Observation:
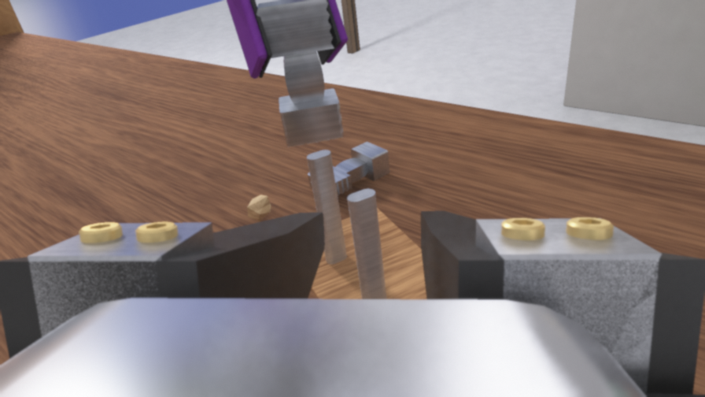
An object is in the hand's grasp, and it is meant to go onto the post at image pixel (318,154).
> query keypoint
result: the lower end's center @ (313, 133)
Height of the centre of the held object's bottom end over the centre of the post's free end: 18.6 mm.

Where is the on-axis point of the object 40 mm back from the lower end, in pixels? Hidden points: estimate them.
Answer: (295, 29)

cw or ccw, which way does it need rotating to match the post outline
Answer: ccw

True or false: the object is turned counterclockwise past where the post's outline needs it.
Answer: False

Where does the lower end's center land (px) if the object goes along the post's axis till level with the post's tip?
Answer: (321, 174)

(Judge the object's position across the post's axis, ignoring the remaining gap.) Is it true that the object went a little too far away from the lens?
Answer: No

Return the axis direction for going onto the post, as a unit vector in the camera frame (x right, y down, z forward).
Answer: [0.12, 0.84, 0.53]

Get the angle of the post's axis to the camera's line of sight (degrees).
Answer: 64°

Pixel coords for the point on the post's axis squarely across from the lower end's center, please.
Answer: (312, 115)

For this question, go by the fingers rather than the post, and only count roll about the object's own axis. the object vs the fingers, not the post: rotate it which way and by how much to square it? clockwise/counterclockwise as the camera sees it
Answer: counterclockwise, 17°

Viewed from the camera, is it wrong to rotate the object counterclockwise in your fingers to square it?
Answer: No

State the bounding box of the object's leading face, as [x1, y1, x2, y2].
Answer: [285, 120, 344, 147]

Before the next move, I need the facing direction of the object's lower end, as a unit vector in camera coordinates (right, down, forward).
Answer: [0.12, 0.84, 0.53]
